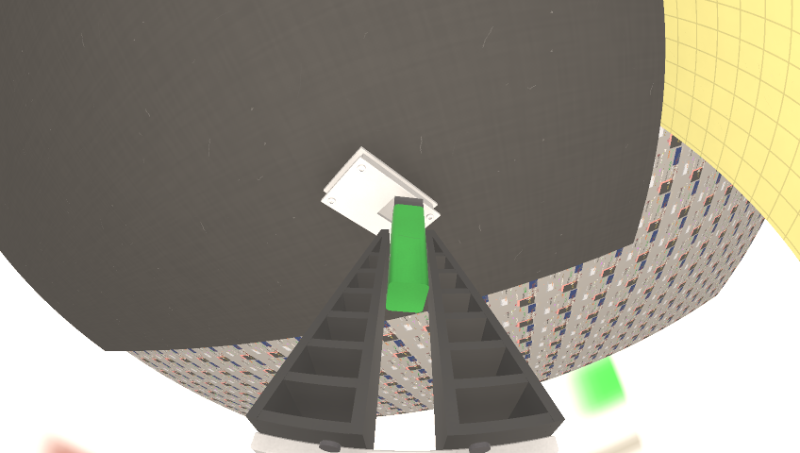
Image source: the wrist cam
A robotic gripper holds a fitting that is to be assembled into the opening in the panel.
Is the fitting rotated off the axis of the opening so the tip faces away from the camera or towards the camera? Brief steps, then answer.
If it were straight, the fitting would be seen about 38° from end-on
It's seen about 34° from end-on
Its back end leans 38 - 34 = 4° towards the camera, so its tip points away from the camera
Final answer: away

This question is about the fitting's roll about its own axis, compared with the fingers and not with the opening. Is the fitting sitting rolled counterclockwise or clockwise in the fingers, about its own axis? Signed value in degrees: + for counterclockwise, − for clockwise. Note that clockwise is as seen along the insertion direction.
-7

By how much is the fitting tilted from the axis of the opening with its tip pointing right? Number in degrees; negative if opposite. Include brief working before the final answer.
Tip at (407, 208)
50 mm back along its center line: (406, 260)
If it were straight, that would be at (414, 264)
The difference has a component of 7.5 px left
At about 1.82 px/mm, that's 7.5 / 1.82 = 4.1 mm
Its back end leans asin(4.1 / 50) = 5° that way, so its tip points right
Final answer: +5

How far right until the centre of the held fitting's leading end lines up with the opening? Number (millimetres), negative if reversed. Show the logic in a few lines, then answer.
Tip at (407, 208), opening at (396, 212)
Gap along the axis ≈ 1.4 mm
Pushed straight in, it lands at (406, 207)
Its miss has a component of 11.3 px right
Scale that way ≈ 1.47 px/mm
Offset = 11.3 / 1.47 = 7.7 mm
Final answer: -7.7

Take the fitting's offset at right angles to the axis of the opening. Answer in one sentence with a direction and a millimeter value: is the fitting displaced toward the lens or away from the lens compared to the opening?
It is displaced 3.2 mm toward the lens.

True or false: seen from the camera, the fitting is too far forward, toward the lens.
True

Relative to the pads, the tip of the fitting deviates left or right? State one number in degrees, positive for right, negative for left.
0

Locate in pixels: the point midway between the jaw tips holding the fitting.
(407, 242)

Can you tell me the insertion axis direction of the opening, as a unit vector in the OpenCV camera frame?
[-0.06, -0.65, 0.76]
